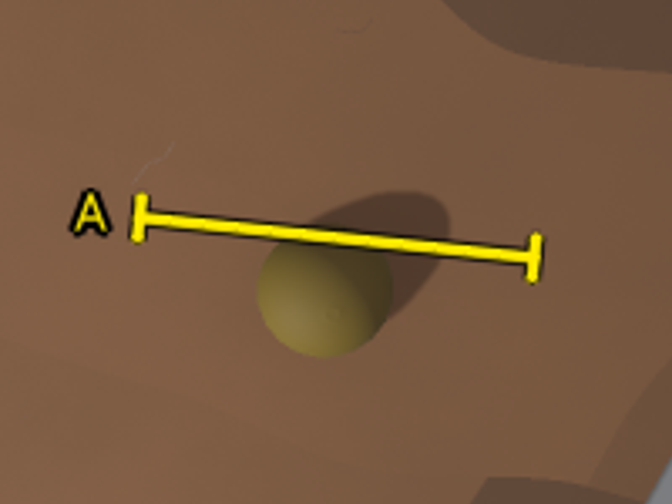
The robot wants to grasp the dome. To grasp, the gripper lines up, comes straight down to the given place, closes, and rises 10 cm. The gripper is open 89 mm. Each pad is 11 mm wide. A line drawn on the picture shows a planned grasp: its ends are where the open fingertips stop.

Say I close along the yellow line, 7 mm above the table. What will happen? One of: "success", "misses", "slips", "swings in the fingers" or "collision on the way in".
slips
